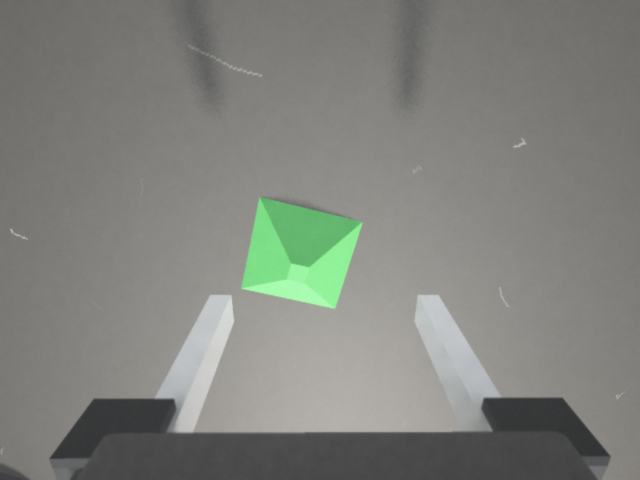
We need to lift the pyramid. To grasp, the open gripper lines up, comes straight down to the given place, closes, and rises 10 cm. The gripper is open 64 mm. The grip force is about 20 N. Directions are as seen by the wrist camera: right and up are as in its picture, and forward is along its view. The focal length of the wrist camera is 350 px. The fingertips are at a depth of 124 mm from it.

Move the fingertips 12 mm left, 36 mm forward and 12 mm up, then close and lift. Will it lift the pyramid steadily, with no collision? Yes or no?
No
